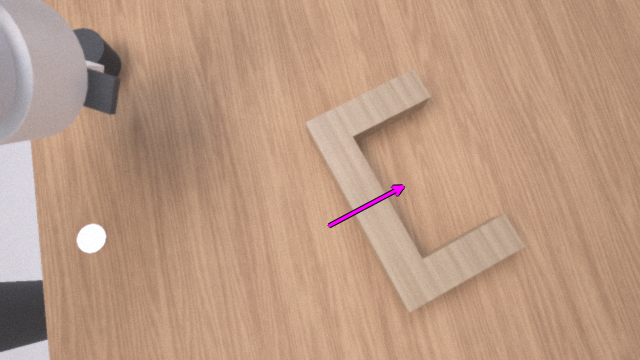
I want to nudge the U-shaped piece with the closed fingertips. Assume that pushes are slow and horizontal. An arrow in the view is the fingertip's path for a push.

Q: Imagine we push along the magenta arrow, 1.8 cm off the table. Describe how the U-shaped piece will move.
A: It slides along with almost no turn.
